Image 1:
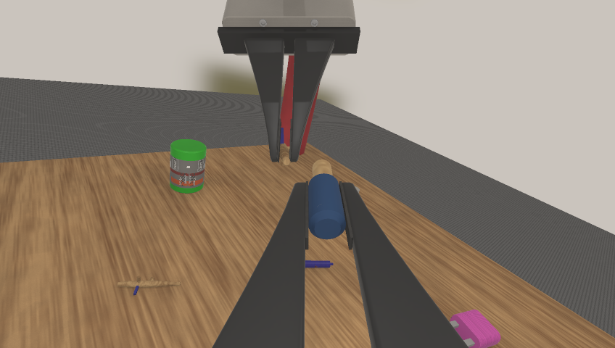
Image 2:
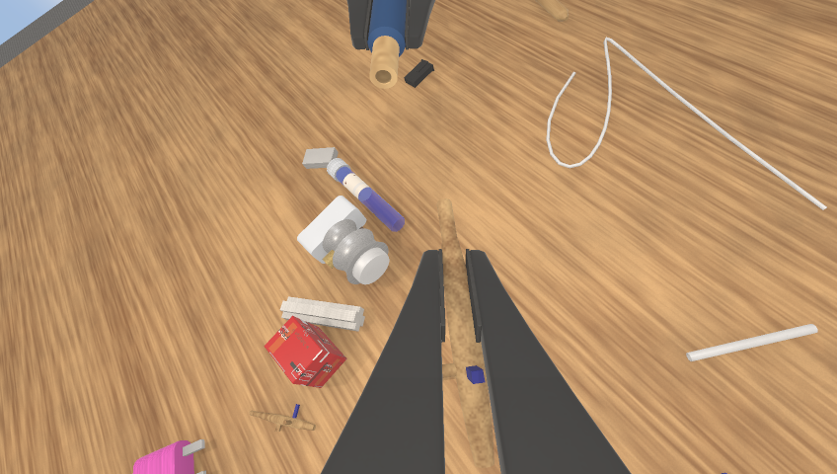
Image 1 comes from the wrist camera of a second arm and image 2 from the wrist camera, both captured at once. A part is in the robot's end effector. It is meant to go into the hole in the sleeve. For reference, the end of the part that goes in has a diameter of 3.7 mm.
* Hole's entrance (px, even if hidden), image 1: [321, 168]
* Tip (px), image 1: [286, 162]
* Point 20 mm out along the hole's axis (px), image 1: [319, 146]
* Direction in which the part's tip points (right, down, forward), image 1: [0.14, 0.25, -0.96]
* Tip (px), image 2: [443, 200]
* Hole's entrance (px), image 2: [383, 77]
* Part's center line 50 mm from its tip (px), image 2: [478, 422]
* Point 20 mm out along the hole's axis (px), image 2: [377, 136]
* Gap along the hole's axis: 29.3 mm
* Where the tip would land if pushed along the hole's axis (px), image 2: [442, 113]
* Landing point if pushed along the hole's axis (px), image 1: [281, 196]
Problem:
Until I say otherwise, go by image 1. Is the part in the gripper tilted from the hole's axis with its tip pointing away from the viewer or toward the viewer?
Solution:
Toward
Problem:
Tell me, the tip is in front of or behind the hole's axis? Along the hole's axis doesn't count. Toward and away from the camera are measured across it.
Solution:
Behind
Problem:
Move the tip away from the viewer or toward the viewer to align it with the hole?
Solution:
Toward
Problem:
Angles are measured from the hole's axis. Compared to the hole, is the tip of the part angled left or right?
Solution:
Right.
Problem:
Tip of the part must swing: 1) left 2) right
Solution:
1
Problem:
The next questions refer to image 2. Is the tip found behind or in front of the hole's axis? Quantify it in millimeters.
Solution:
Behind, 11.3 mm
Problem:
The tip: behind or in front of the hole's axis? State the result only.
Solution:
Behind
